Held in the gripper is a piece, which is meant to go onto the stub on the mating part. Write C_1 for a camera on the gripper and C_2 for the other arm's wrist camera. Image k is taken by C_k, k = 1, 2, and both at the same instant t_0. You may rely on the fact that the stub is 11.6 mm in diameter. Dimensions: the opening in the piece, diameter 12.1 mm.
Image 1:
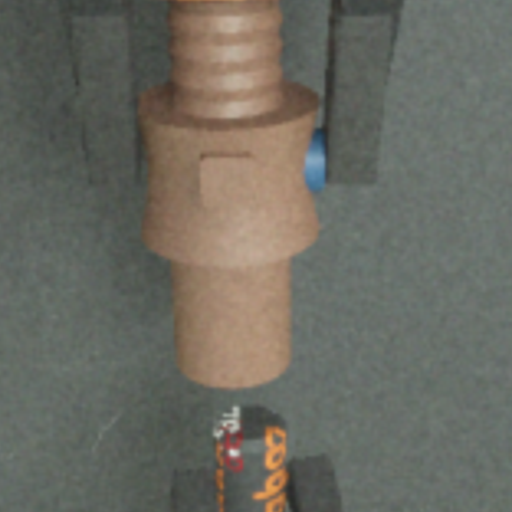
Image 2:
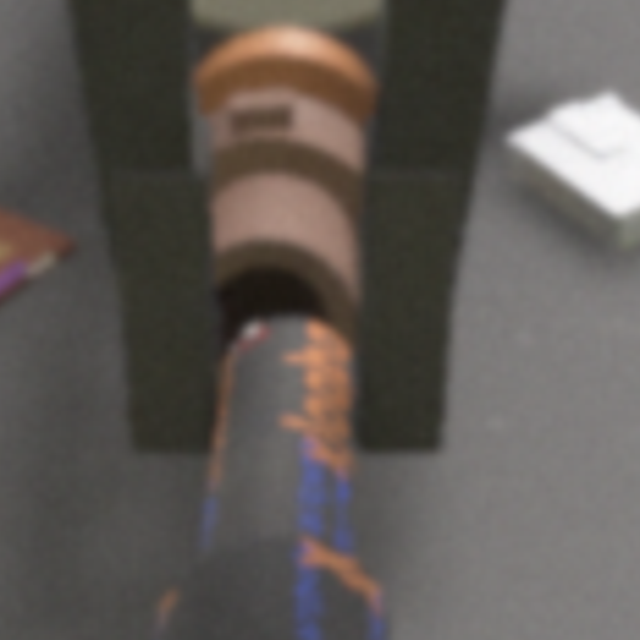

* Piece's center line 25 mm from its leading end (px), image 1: (229, 206)
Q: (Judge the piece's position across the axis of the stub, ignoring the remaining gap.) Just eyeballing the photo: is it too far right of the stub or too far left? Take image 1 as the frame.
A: It's too far left.
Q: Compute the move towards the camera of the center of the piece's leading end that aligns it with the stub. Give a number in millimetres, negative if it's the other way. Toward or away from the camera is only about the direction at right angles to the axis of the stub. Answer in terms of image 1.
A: +0.1
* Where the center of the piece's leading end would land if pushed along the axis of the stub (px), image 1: (234, 421)
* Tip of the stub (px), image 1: (250, 422)
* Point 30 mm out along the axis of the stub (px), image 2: (297, 254)
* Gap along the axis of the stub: 11.9 mm
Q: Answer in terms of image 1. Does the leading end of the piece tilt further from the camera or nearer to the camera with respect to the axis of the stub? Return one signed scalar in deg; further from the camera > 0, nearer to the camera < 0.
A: -2
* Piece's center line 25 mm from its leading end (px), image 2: (273, 244)
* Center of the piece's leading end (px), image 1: (233, 357)
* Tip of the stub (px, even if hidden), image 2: (290, 371)
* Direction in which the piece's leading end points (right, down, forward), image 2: [-0.02, 0.40, -0.92]
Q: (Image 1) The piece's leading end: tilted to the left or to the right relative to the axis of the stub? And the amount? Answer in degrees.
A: 1 degree right
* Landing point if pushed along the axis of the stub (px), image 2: (262, 375)
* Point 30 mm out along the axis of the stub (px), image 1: (249, 252)
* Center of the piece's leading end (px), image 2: (267, 323)
